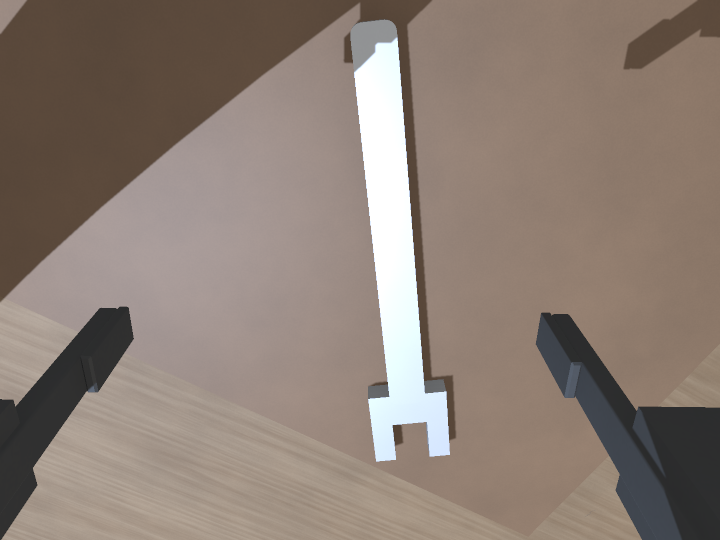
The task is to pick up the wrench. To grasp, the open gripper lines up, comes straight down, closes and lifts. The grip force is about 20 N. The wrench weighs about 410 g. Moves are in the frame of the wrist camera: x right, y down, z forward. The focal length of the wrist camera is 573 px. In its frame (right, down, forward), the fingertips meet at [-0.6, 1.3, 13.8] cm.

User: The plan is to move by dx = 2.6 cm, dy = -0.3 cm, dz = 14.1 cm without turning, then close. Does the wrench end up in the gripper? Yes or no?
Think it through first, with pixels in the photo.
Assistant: Open fingertips: [300, 289] and [500, 291]
Their height above the table: 0.6 cm
Way in: clear.
The fingers overlap it by 0.5 cm from their tips.
Width at the pads: 1.9 cm
Once gripped, the pads press on it about 5° from head-on.
Weight: about 410 g
Center of mass: [397, 291], 0.1 cm horizontally from the middle of where it's gripped
The pads can hold that.
Answer: Yes

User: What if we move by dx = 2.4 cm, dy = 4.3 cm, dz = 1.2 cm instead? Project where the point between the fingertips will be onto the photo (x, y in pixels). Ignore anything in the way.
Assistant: [429, 486]

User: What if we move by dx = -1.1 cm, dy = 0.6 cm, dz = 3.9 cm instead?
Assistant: [306, 333]

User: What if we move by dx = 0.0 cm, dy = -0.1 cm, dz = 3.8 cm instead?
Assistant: [341, 311]

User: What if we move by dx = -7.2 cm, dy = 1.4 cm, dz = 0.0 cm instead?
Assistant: [39, 382]

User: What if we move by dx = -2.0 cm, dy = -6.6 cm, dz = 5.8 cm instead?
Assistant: [285, 116]

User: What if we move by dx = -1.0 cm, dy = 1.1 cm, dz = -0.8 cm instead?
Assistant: [289, 375]

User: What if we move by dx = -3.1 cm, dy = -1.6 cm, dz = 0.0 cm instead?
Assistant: [205, 259]

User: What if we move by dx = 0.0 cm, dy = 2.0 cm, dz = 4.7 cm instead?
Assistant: [342, 372]
